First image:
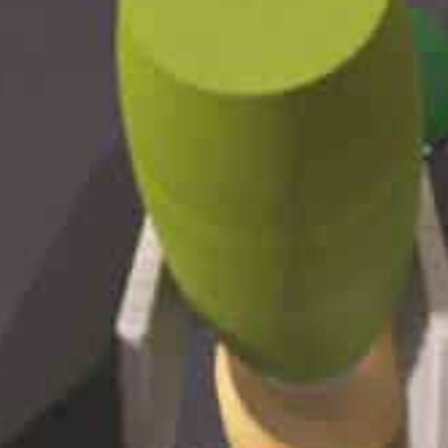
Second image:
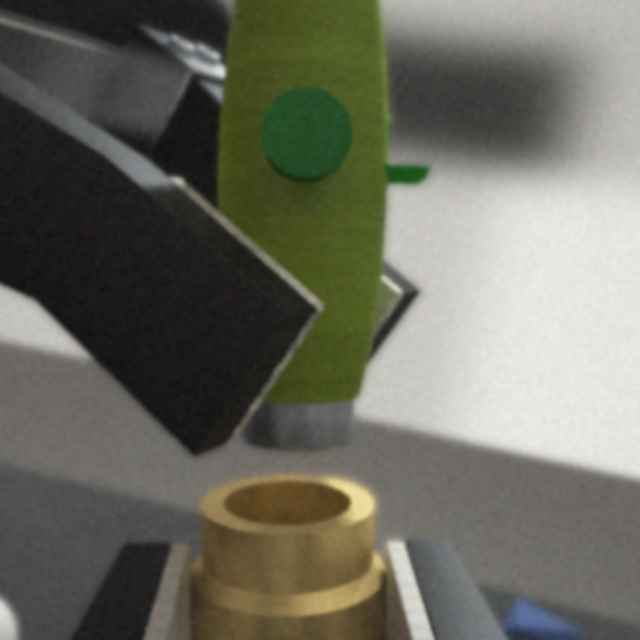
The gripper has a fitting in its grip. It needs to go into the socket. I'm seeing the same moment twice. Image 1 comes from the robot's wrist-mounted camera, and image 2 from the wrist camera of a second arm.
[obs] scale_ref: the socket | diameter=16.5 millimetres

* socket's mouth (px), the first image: (325, 337)
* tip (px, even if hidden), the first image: (305, 314)
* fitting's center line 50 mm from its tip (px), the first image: (270, 74)
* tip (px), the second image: (296, 439)
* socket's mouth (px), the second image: (287, 501)
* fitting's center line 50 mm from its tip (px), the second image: (306, 54)
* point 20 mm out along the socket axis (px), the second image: (286, 347)
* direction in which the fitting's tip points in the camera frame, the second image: [-0.02, 1.00, 0.03]
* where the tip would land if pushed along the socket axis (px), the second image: (297, 495)
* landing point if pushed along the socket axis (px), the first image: (304, 336)
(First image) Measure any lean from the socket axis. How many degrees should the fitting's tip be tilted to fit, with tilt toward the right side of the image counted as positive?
-3°
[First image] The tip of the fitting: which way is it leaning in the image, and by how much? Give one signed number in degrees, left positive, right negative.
-3°
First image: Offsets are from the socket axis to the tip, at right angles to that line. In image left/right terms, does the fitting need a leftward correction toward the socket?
No
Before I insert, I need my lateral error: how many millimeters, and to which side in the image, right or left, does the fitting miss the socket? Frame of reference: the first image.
2.3 mm, left
